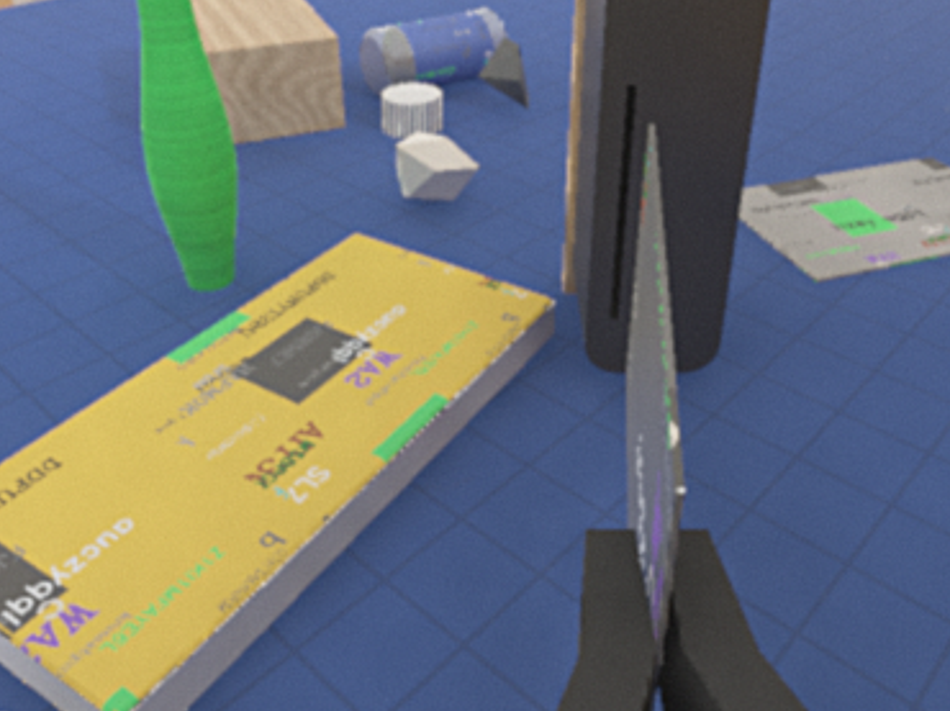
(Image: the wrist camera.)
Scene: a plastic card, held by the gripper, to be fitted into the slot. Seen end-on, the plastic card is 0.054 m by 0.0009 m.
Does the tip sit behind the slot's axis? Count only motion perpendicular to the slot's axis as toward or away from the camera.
No
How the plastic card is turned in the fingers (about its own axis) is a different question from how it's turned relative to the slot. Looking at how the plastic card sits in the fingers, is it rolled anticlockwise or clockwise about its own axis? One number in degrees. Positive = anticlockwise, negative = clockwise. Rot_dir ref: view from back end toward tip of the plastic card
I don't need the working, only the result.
0
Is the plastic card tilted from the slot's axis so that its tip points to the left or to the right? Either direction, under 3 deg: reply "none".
Right
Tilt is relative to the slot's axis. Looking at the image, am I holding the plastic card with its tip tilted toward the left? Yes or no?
No
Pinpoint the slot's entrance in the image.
(622, 210)
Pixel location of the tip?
(639, 259)
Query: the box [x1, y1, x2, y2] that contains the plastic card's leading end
[626, 130, 653, 369]
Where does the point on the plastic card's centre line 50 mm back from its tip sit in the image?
(645, 445)
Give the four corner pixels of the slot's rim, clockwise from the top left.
(626, 86), (637, 86), (618, 318), (609, 318)
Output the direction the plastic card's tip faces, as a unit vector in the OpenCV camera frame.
[0.12, -0.49, 0.86]
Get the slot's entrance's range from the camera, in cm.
19.8 cm
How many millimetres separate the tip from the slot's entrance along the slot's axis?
24.3 mm
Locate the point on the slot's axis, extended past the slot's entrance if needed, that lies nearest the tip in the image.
(638, 271)
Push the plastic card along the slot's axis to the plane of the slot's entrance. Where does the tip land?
(622, 198)
